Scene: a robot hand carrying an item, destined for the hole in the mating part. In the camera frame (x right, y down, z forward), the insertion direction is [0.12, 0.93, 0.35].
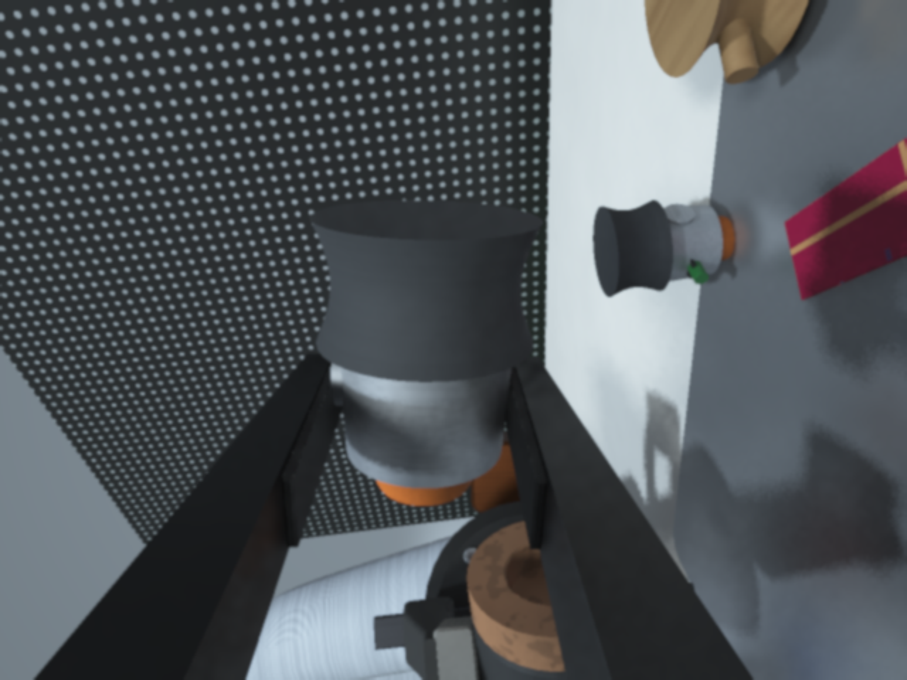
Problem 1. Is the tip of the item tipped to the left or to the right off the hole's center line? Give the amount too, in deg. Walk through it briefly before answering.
Tip at (424, 478)
30 mm back along its center line: (426, 299)
If it were straight, that would be at (396, 300)
The difference has a component of 29.9 px to the right
At about 6.96 px/mm, that's 29.9 / 6.96 = 4.3 mm
Its rear end leans asin(4.3 / 30) = 8° that way, so its tip points to the left
So: Left, 8°

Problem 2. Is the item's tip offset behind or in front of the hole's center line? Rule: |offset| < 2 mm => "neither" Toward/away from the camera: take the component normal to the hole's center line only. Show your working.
Tip at (424, 478), hole at (550, 570)
Gap along the axis ≈ 25.3 mm
Pushed straight in, it lands at (443, 602)
Its miss has a component of 21.1 px toward the viewer
Scale that way ≈ 4.05 px/mm
Offset = 21.1 / 4.05 = 5.2 mm
So: In front

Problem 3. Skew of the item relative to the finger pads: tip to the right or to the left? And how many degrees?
0°

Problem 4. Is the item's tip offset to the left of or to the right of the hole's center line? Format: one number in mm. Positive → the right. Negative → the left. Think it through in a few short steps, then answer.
Tip at (424, 478), hole at (550, 570)
Gap along the axis ≈ 25.3 mm
Pushed straight in, it lands at (443, 602)
Its miss has a component of 110.3 px to the left
Scale that way ≈ 5.64 px/mm
Offset = 110.3 / 5.64 = 19.6 mm
So: -19.6

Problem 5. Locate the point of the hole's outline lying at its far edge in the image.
(544, 540)

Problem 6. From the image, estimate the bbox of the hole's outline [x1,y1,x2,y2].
[505, 540, 596, 603]

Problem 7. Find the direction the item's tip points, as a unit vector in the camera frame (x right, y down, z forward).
[-0.03, 0.94, 0.35]
